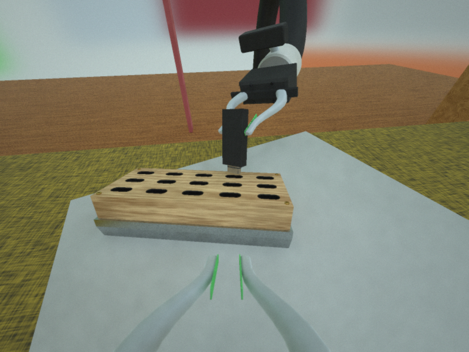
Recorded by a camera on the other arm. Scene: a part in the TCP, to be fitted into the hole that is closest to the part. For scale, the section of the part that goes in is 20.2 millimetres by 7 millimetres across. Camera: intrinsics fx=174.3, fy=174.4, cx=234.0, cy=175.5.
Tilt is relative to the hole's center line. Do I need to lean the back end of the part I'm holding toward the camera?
Yes.
